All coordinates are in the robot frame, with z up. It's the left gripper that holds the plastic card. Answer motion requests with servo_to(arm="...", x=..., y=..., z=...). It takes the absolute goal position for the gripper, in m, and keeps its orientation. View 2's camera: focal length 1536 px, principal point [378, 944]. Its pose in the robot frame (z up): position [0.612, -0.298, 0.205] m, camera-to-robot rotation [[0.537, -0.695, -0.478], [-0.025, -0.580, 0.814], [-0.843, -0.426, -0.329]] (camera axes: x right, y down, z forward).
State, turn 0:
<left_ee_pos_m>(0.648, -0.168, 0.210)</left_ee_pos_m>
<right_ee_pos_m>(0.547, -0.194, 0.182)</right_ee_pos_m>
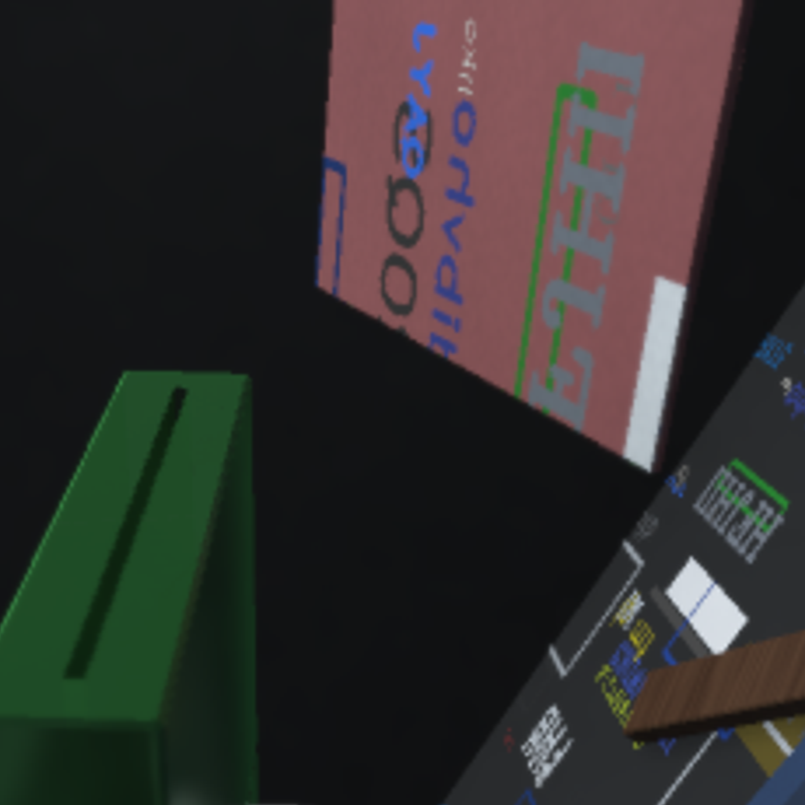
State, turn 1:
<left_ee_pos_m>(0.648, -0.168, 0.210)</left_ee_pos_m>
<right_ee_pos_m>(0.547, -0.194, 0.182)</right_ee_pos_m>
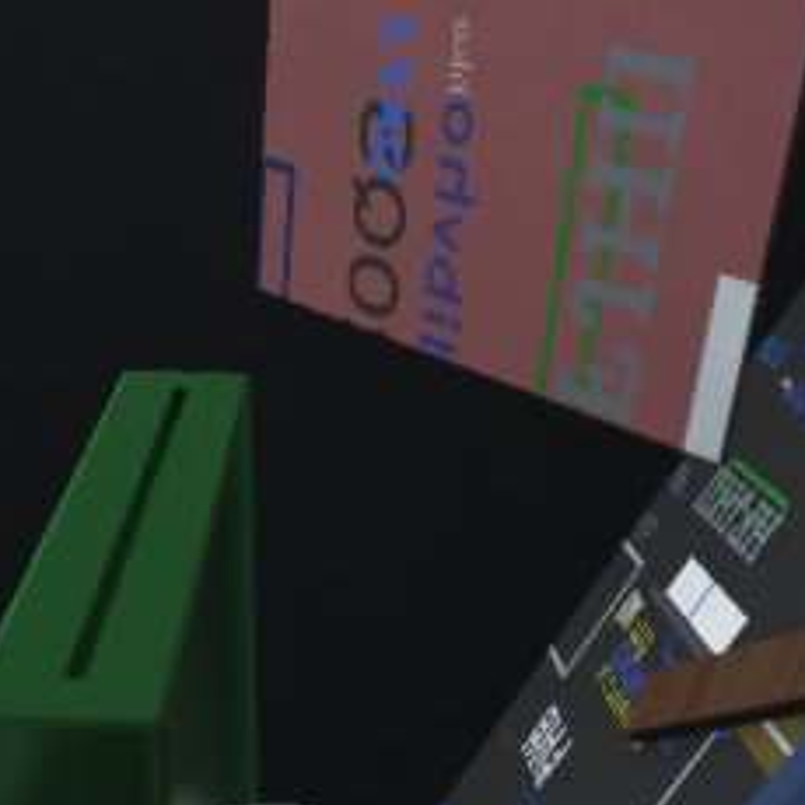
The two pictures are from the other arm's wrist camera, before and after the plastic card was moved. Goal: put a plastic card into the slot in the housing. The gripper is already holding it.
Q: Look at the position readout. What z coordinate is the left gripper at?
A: 0.210 m
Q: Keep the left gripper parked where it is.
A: servo_to(arm="left", x=0.648, y=-0.168, z=0.210)
